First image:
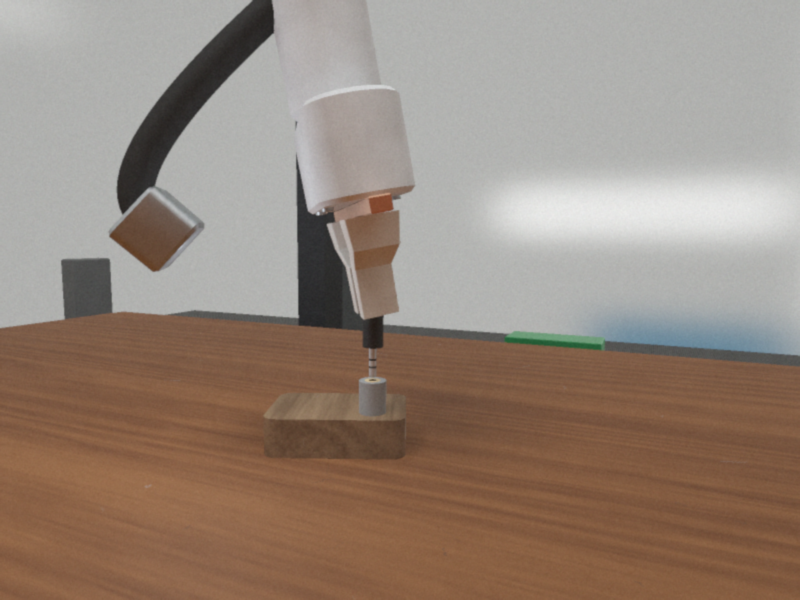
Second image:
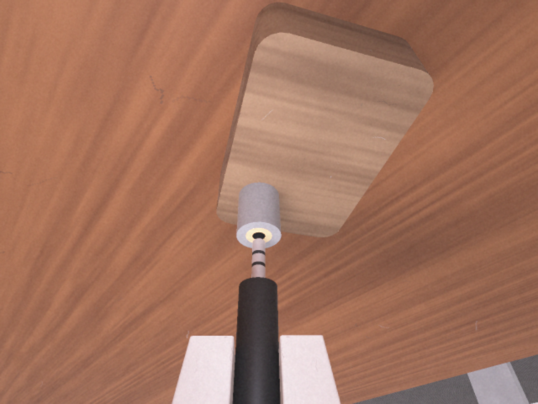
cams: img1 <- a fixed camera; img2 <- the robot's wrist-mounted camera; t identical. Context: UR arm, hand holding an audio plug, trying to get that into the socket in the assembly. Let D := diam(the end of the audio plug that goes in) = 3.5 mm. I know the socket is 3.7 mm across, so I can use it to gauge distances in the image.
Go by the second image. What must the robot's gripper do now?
It's lined up and straight, so guide it straight in.
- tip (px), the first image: (372, 376)
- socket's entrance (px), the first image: (372, 380)
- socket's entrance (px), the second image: (258, 235)
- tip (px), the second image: (258, 240)
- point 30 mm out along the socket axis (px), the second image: (258, 345)
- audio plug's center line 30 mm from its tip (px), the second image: (257, 353)
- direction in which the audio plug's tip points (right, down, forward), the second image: [-0.01, -0.74, 0.67]
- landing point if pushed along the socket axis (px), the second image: (258, 235)
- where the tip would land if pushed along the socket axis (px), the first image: (372, 380)
